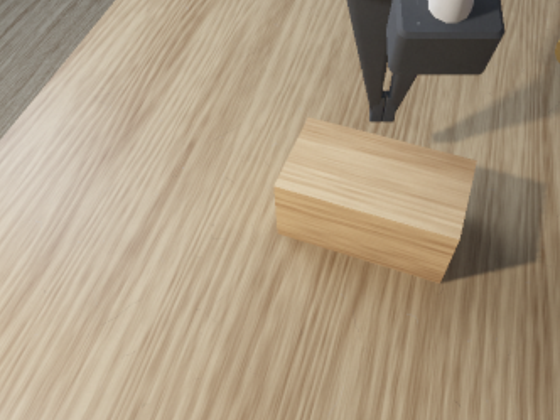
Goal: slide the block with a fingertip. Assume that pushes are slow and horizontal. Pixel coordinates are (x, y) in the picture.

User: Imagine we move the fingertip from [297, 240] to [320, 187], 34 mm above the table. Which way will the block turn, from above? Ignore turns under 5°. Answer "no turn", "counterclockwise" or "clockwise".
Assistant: clockwise
